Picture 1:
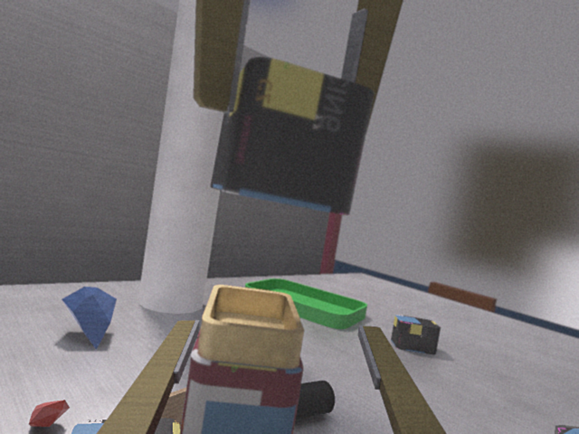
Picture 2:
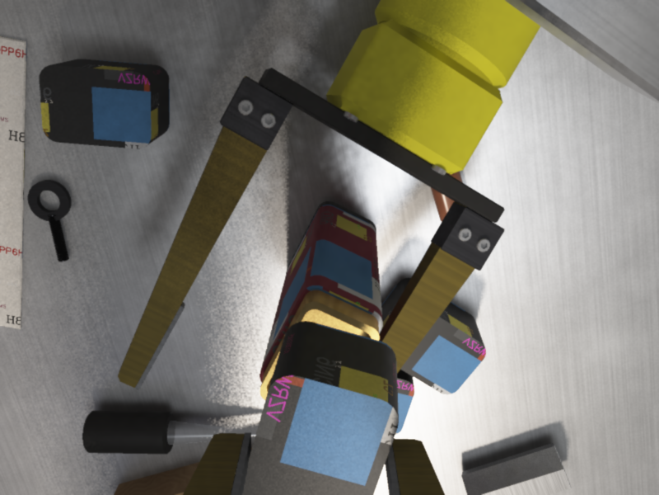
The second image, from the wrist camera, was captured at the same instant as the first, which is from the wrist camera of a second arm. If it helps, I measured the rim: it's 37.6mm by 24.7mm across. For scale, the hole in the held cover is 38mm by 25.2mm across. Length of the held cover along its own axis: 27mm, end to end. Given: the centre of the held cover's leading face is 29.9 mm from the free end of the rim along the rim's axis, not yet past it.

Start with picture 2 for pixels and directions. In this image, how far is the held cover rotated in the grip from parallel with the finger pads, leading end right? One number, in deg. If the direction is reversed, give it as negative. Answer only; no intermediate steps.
4

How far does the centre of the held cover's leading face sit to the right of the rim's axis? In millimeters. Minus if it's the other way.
2.7

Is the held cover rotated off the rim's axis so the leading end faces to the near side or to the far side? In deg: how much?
1 deg to the far side

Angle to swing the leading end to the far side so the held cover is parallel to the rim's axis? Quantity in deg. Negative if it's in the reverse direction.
-1

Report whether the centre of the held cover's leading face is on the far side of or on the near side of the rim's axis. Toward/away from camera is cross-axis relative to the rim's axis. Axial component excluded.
Near side

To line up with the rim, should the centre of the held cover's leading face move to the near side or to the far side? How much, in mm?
7.0 mm to the far side

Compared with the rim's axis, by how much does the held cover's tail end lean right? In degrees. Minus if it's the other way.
-2

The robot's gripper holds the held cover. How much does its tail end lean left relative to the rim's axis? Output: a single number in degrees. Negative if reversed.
2

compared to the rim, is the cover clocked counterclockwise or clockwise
counterclockwise

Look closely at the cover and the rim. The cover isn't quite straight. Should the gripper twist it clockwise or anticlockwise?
clockwise

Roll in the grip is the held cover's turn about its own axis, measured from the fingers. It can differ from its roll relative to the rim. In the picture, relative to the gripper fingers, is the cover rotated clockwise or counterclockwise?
It's rotated clockwise.

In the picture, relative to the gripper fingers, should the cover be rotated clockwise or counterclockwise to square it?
It should be rotated counterclockwise.

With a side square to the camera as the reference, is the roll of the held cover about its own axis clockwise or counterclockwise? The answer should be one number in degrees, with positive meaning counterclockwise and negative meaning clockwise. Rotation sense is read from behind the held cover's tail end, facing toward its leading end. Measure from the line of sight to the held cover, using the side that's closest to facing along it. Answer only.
-8

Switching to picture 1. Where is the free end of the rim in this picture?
(253, 305)

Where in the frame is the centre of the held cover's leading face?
(271, 200)

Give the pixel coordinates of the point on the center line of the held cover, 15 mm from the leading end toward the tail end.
(282, 142)

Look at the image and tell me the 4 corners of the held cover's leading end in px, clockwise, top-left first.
(208, 186), (298, 204), (358, 217), (227, 192)

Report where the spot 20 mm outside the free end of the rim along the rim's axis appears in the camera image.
(264, 234)

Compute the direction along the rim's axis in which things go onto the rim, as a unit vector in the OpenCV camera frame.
[-0.16, 0.99, 0.05]

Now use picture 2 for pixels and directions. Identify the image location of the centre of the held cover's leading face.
(324, 400)

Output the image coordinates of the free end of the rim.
(318, 365)

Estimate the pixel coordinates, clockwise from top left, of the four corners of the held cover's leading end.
(290, 315), (402, 346), (355, 480), (252, 451)

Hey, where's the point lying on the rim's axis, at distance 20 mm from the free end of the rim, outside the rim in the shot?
(314, 401)

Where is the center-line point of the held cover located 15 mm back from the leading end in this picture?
(319, 434)

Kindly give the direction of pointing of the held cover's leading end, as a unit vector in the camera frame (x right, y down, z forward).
[0.07, -0.32, 0.94]

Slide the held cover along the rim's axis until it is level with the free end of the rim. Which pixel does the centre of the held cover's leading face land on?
(329, 345)

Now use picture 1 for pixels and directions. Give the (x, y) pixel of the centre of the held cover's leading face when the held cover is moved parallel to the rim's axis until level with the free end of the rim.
(253, 313)
